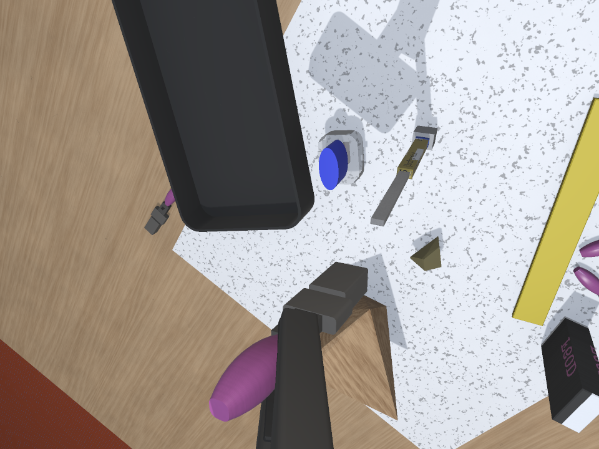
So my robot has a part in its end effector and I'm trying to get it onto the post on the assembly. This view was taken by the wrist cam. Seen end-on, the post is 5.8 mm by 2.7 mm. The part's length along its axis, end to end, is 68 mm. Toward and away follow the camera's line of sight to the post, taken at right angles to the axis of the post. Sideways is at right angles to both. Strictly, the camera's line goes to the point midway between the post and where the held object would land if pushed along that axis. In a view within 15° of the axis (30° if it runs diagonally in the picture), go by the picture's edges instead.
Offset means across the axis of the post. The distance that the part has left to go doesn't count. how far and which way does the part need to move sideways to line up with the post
1 mm left

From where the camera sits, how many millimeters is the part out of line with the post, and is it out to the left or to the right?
1 mm, to the right

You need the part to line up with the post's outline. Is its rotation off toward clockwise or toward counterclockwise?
It's off toward counterclockwise.

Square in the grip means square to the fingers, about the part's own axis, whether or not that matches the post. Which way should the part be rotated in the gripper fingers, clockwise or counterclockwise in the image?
Clockwise

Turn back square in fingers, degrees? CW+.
+21°

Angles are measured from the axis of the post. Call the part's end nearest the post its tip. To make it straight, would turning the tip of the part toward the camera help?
Yes

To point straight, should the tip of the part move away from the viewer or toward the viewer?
toward

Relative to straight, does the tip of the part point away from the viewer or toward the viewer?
away

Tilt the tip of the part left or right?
Left
